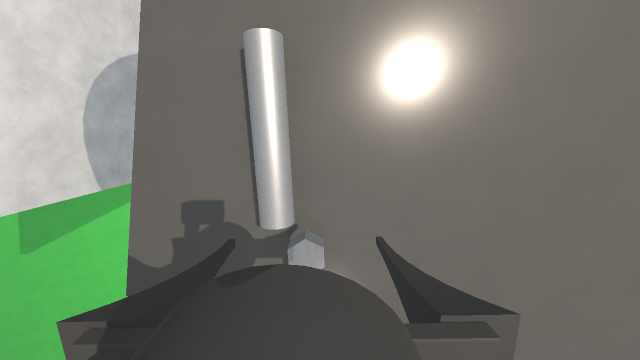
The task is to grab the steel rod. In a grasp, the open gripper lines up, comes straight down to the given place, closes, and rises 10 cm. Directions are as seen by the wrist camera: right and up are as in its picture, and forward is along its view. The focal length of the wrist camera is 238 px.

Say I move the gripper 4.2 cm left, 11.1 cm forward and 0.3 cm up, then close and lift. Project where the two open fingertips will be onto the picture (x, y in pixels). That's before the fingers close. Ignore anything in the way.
(232, 212) and (311, 210)

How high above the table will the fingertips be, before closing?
3.9 cm

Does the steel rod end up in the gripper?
No

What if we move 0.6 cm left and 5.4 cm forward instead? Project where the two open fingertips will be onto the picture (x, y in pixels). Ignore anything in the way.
(250, 225) and (352, 223)

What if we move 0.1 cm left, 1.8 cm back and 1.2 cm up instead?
(220, 227) and (382, 224)

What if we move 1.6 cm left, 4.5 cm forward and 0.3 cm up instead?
(235, 224) and (342, 222)

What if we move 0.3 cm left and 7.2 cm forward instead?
(260, 221) and (353, 219)

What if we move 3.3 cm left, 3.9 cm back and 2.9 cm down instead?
(126, 332) and (320, 329)

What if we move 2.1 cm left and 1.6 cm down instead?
(200, 269) and (340, 267)

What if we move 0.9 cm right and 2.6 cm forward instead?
(261, 232) and (380, 230)
